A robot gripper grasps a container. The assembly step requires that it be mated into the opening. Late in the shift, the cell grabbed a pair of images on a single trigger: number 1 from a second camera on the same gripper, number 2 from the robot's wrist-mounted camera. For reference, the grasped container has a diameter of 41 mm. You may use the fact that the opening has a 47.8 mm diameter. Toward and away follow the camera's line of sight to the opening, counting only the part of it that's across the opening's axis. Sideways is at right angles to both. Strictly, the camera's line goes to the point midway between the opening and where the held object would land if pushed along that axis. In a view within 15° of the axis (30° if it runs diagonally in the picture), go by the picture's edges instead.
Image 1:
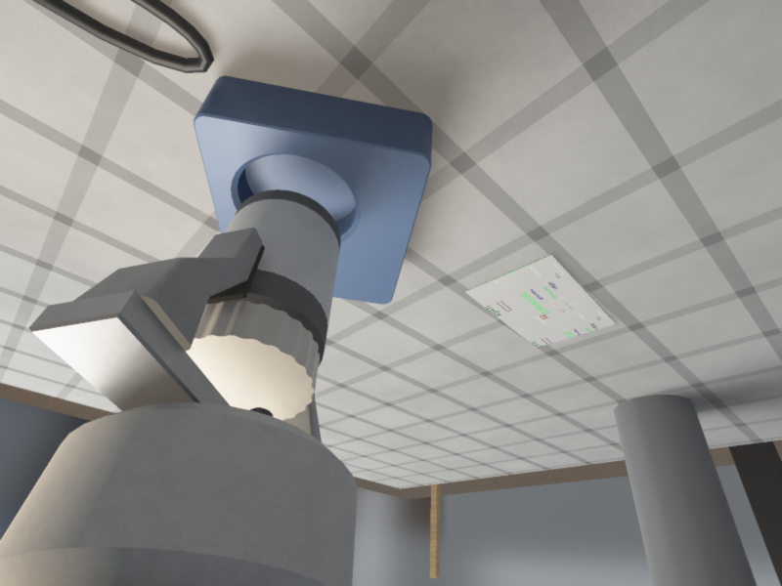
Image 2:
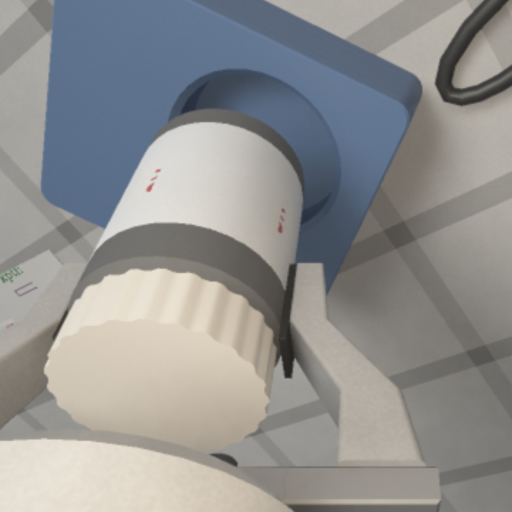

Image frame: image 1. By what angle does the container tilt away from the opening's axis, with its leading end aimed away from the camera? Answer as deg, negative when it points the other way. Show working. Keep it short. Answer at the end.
If it were straight, the container would be seen about 50° from end-on
It's seen about 36° from end-on
Its rear end leans 50 - 36 = 14° closer to the camera, so its leading end points farther from the camera
Final answer: 14
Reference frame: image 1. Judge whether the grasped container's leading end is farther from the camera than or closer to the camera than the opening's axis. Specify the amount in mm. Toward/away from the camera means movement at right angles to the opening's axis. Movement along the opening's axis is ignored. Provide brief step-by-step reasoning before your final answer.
Image 1: leading end at (288, 234), opening at (296, 207)
Image 2: leading end at (227, 176), opening at (252, 161)
Let g be the gap along the axis, d the offset away from image 1's camera, and s the offset to the right in image 1
s ≈ -0.2 mm
In image 1 it looks 11.1 mm out along the axis: 0.72 g + 0.69 d = 11.1
In image 2 it looks -2.2 mm across the axis (right is positive): -0.99 d + 0.12 s = -2.2
Solving: g = 13.3 mm, d = 2.2 mm
Final answer: Farther, 2.2 mm
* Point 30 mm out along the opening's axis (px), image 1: (280, 265)
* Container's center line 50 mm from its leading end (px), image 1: (258, 328)
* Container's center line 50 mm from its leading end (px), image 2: (185, 311)
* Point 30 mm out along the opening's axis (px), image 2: (207, 212)
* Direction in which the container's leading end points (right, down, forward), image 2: [0.00, -0.66, 0.75]
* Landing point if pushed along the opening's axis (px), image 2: (246, 155)
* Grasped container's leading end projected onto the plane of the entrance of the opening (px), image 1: (295, 210)
